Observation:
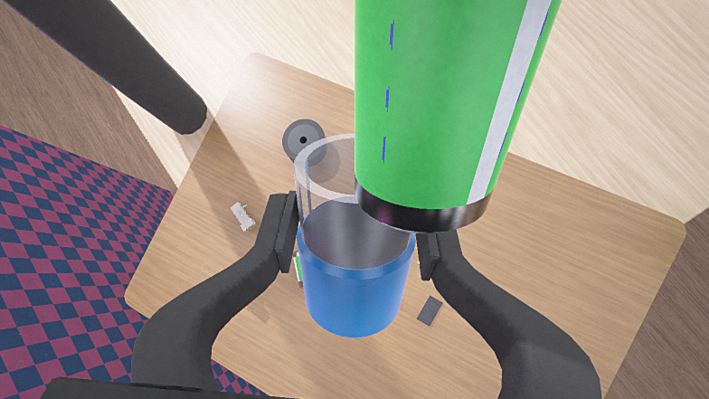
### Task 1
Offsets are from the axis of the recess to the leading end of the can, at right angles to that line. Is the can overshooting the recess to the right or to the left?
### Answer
right
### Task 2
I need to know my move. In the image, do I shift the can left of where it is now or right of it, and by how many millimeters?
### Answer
Left of it, 12 mm
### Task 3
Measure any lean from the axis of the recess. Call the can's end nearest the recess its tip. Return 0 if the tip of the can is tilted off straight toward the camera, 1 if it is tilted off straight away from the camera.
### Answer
0
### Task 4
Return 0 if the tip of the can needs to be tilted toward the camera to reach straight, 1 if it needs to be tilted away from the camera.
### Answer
1
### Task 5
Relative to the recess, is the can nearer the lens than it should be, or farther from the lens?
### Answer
Nearer
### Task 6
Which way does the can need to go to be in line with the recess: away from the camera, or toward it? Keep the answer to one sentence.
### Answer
It needs to go away from the camera.
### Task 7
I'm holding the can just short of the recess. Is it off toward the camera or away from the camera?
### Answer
It's off toward the camera.
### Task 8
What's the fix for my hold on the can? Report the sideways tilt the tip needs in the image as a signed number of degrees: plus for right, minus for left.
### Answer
-2°
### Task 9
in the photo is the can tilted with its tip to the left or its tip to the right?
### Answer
right
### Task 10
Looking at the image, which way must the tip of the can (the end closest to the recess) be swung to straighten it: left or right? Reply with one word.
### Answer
left
